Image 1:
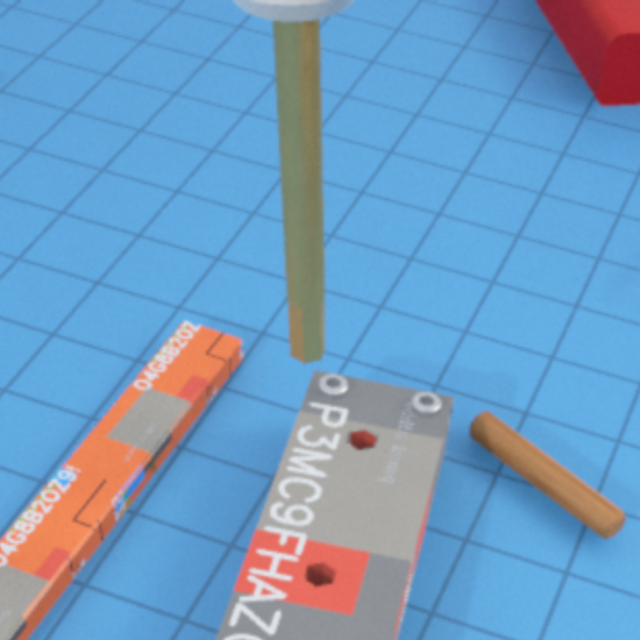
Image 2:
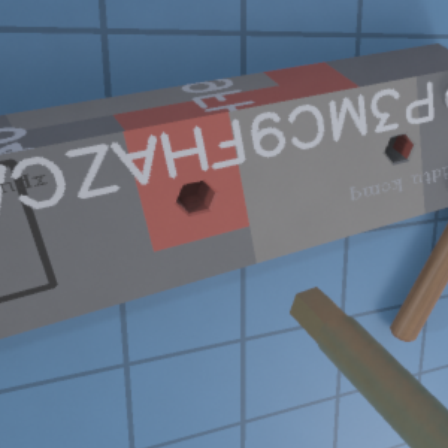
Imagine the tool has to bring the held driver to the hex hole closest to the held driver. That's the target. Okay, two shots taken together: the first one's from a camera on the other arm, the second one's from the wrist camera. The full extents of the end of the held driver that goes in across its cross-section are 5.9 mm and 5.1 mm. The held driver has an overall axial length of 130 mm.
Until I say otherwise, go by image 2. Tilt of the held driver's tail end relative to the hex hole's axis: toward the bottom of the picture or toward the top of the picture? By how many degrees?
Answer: 4° up
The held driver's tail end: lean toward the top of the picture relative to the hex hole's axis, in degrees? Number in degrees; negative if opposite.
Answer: 4
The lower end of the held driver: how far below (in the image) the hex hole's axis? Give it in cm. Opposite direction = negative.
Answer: -0.4
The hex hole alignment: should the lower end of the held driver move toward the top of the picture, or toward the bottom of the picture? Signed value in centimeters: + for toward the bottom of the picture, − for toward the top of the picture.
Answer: 0.4
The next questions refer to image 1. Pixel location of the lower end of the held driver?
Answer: (308, 353)
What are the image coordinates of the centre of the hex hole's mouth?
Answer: (319, 573)
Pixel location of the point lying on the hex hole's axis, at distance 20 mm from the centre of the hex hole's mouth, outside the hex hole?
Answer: (324, 495)
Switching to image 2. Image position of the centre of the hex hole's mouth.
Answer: (196, 197)
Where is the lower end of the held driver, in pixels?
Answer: (308, 304)
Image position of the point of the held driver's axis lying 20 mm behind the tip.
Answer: (372, 369)
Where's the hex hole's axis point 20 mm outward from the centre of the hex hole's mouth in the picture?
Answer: (236, 245)
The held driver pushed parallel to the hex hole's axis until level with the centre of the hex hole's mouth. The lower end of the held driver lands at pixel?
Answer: (197, 175)
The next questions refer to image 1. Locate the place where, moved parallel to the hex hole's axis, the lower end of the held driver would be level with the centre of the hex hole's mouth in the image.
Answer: (299, 565)
